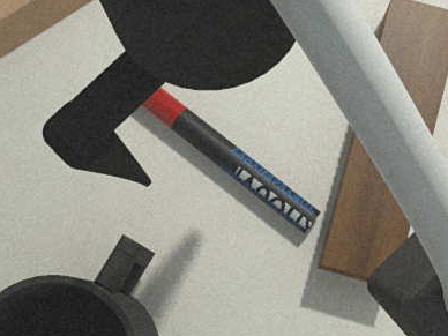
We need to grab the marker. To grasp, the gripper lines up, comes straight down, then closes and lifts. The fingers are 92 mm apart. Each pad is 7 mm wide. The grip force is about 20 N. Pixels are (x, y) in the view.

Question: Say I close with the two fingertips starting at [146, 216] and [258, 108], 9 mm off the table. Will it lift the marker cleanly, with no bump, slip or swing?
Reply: Yes
